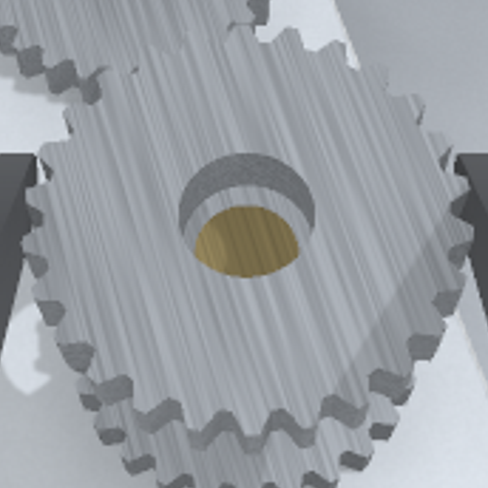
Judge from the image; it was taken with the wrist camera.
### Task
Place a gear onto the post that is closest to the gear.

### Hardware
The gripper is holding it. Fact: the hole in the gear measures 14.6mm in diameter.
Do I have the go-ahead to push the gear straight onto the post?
Not yet. Move the gear 1.4 mm further from the camera. Then slide it straight on.
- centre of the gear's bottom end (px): (247, 244)
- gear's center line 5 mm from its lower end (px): (246, 225)
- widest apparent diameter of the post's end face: 104 px
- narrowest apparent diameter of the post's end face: 95 px
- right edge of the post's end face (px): (298, 253)
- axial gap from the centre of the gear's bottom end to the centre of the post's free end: 5.6 mm
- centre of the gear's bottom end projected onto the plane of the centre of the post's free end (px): (246, 263)
